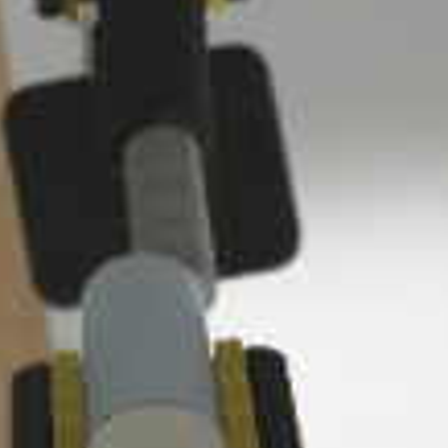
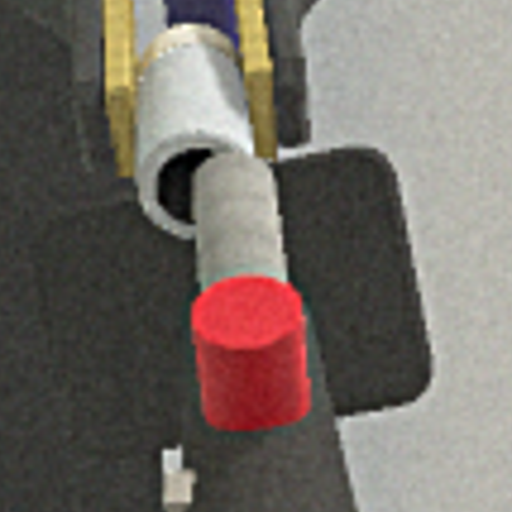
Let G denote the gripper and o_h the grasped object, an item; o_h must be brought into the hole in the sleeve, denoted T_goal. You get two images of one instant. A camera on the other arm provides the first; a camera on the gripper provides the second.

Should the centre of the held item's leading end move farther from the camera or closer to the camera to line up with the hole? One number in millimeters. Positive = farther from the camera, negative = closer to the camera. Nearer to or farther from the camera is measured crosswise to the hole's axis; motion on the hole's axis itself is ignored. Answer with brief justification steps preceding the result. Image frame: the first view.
Tip at [178, 298], hole at [142, 302]
Gap along the axis ≈ 0.8 mm
Pushed straight in, it lands at [178, 303]
Its miss has a component of 5.5 px farther from the camera
Scale that way ≈ 10.2 px/mm
Offset = 5.5 / 10.2 = 0.5 mm
So: -0.5

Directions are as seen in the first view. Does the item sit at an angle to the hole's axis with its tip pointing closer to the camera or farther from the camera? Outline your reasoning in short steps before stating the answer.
Tip at [178, 298]
30 mm back along its center line: [151, 71]
If it were straight, that would be at [155, 123]
The difference has a component of 55.4 px closer to the camera
At about 9.13 px/mm, that's 55.4 / 9.13 = 6.1 mm
Its rear end leans asin(6.1 / 30) = 12° that way, so its tip points farther from the camera
So: Farther
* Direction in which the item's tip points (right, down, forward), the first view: [0.01, 0.65, -0.76]
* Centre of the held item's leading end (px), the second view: [232, 182]
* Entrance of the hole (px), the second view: [197, 187]
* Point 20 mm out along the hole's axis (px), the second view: [205, 309]
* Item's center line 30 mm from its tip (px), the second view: [260, 448]
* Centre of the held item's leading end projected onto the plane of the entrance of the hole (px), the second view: [232, 178]
